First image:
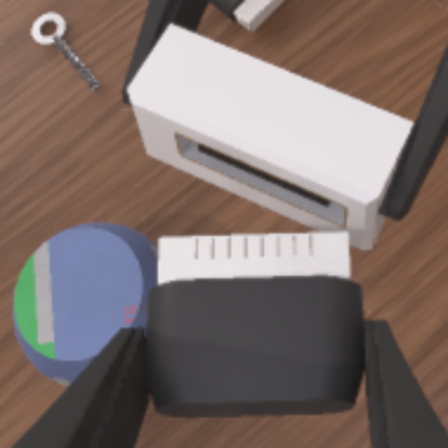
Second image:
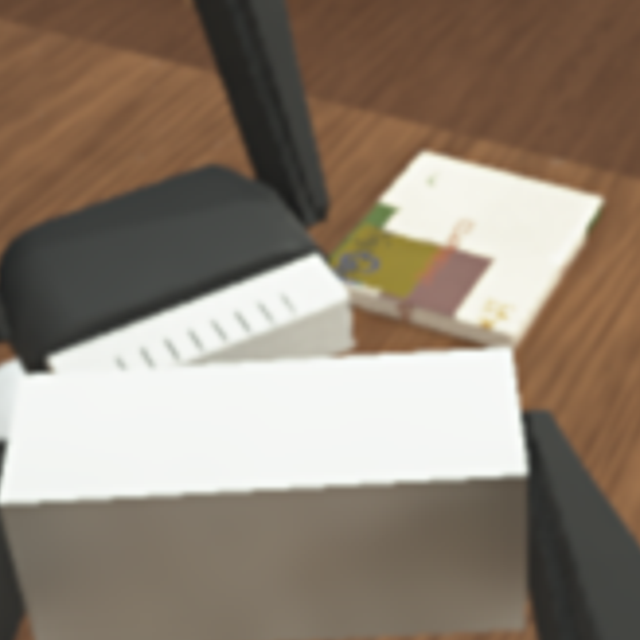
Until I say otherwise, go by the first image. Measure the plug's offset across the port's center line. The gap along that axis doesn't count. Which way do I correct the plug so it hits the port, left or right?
left
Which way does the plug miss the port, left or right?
right
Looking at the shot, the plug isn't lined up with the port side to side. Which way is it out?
Right
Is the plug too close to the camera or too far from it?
Too far
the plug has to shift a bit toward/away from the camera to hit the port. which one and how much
toward, 1.9 mm
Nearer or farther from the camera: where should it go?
nearer
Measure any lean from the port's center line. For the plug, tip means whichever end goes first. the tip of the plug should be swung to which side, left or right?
right
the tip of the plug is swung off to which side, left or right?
left
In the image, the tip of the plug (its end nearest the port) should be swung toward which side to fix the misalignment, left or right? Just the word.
right
